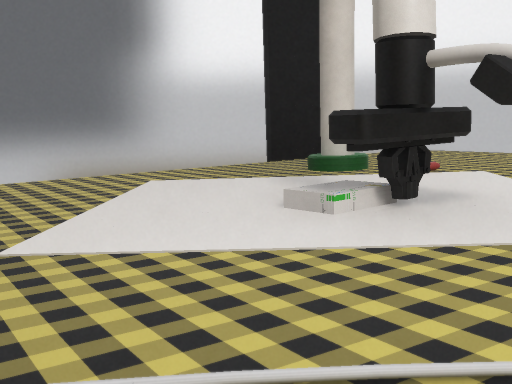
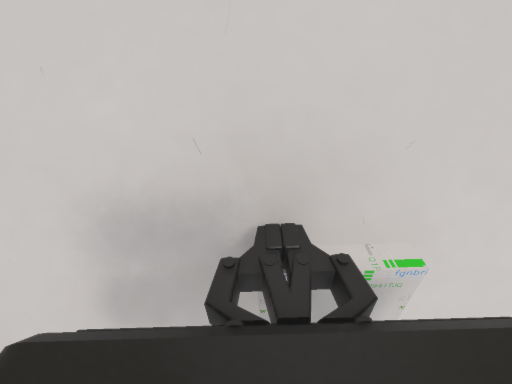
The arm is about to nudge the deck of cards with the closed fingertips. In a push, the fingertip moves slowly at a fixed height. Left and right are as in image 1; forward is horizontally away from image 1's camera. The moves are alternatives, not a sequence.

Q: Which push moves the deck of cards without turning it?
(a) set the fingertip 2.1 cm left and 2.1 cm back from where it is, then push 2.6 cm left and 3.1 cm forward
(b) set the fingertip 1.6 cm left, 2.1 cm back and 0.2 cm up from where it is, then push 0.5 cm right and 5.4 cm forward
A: (a)

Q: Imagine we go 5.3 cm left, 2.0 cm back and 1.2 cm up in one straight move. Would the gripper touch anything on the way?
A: Yes.
